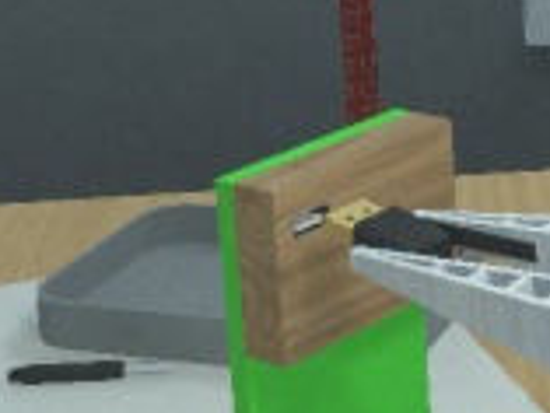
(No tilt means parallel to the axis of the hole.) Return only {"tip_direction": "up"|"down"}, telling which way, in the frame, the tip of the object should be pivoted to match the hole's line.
{"tip_direction": "down"}
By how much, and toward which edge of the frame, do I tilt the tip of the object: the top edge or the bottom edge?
10° toward the bottom edge
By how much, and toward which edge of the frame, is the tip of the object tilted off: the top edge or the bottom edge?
10° toward the top edge
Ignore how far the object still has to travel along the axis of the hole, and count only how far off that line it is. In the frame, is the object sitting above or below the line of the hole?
Above
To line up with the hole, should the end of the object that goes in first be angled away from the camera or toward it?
toward
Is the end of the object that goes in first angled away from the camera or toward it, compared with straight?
away
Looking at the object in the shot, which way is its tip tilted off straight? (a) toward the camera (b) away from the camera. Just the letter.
b
